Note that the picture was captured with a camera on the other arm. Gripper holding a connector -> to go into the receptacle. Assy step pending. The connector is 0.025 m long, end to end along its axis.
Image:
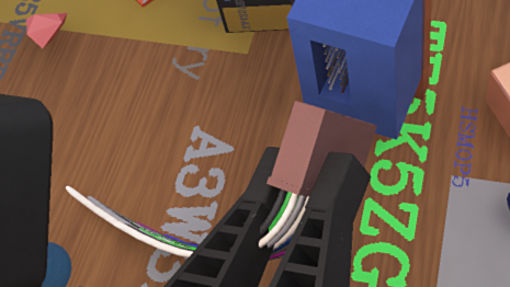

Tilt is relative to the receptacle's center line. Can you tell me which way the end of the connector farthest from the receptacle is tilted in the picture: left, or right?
Right

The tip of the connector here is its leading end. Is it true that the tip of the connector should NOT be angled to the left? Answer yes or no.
yes

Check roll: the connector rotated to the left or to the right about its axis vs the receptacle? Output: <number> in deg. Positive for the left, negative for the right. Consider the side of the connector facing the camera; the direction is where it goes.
18

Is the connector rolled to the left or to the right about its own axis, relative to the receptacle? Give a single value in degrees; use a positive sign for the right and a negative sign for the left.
-18

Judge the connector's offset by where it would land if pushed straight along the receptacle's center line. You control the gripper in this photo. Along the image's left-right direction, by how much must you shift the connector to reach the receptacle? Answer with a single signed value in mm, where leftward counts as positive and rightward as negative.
+6.7 mm

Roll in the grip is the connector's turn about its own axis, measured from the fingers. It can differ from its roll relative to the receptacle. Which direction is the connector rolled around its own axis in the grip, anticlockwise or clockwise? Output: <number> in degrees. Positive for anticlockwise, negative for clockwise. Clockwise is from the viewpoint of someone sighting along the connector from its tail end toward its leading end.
-5

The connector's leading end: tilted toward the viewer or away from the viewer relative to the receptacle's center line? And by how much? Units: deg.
Toward, 26 degrees

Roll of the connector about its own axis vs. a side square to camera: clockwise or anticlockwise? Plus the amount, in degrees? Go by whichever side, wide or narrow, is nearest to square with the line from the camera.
Anticlockwise, 31 degrees

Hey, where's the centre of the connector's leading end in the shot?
(337, 113)

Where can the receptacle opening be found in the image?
(331, 74)

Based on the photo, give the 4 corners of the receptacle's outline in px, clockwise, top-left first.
(309, 39), (345, 50), (351, 105), (319, 96)

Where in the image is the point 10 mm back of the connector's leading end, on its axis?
(328, 145)

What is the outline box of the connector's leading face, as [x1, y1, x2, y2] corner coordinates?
[295, 100, 377, 125]

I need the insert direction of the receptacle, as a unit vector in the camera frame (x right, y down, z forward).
[0.33, -0.76, 0.56]

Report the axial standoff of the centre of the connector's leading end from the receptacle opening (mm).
11.7 mm

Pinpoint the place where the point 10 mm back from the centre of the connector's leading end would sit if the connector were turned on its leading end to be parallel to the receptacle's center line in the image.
(325, 141)

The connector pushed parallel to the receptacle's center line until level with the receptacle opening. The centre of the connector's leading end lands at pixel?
(351, 82)

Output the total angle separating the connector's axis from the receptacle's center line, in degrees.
27 degrees
